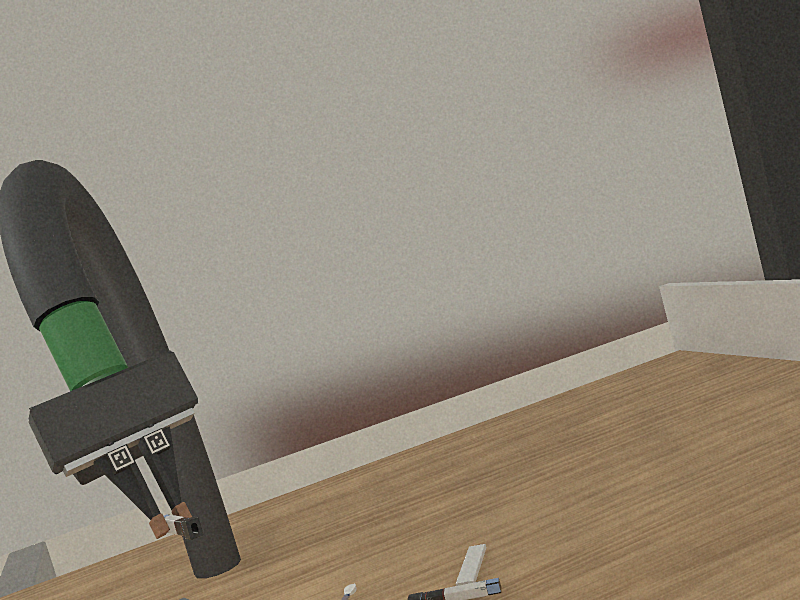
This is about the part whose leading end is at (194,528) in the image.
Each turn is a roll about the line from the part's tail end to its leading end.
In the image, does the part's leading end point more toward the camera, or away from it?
toward
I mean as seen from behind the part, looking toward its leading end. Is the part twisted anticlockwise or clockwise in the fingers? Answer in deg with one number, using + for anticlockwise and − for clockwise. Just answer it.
7
